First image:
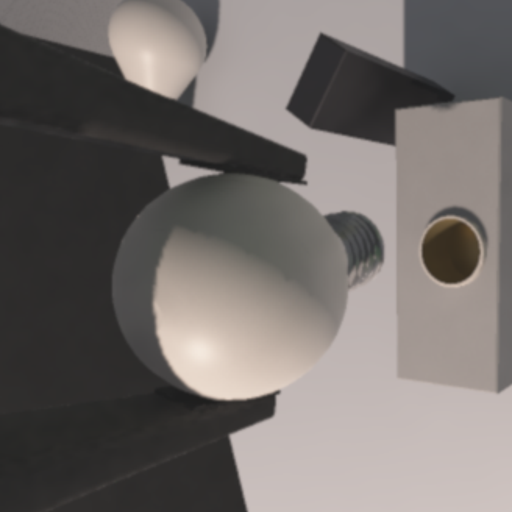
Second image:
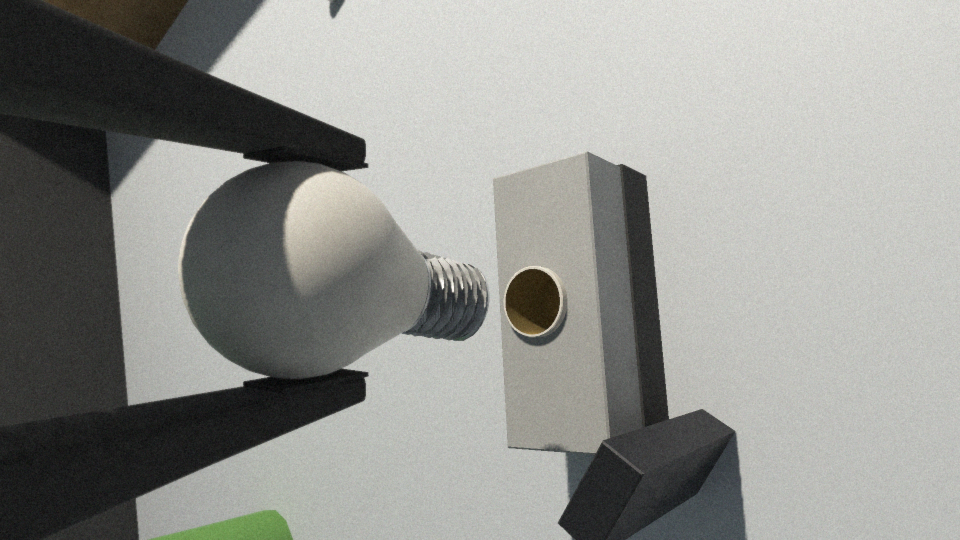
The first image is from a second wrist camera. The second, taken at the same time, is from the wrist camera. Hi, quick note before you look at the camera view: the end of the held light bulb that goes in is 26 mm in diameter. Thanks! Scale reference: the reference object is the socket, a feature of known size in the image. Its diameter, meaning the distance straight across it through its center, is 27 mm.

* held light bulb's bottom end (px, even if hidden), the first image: (352, 248)
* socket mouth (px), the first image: (450, 251)
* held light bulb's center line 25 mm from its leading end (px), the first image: (311, 261)
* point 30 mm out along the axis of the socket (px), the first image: (413, 255)
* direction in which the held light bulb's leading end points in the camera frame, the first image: [0.41, -0.22, 0.88]
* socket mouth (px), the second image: (531, 301)
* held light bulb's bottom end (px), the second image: (463, 302)
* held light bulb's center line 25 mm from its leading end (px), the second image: (402, 290)
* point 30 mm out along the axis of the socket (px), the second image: (486, 298)
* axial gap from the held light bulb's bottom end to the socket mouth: 54 mm
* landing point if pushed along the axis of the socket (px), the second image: (552, 307)
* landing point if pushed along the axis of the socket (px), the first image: (429, 243)
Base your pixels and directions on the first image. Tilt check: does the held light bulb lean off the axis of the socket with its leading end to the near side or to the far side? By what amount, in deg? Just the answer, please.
far side, 5°
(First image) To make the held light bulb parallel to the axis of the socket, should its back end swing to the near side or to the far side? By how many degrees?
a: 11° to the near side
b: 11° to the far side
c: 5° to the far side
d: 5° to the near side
c
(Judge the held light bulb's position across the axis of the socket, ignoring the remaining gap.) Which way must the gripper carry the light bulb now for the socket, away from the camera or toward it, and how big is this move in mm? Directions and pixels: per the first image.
Toward the camera, 9 mm.
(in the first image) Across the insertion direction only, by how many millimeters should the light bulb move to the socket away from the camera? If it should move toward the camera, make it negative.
-9 mm
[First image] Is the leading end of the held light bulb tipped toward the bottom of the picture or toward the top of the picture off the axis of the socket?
up
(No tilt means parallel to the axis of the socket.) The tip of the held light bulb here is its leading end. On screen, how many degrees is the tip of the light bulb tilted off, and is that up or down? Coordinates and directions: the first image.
7°, up
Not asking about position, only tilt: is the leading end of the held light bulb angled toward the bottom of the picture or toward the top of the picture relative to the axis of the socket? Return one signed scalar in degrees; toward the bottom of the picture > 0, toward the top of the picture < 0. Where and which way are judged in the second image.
+6
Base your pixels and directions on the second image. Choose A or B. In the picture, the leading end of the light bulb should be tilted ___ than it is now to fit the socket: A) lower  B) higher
B
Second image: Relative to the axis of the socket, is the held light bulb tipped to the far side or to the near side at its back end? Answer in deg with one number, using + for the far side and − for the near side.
+7
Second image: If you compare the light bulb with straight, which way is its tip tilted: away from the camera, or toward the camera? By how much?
Toward the camera, 7 degrees
